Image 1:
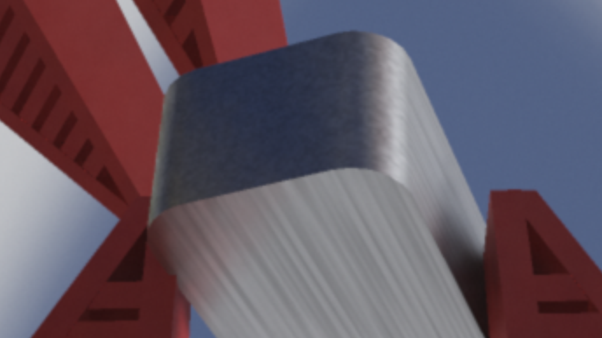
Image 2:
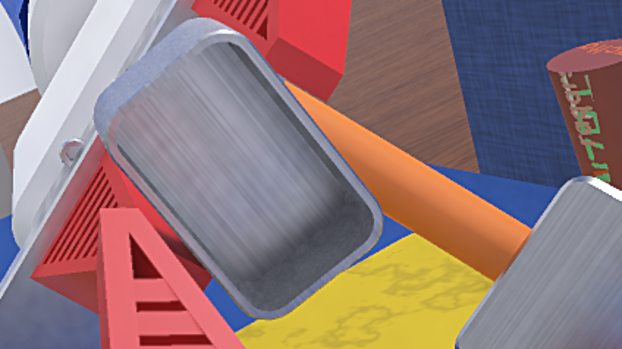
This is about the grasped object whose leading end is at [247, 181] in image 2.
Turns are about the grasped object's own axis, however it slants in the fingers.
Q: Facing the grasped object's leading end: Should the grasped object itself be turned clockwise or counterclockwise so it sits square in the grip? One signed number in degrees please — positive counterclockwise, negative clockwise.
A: 20
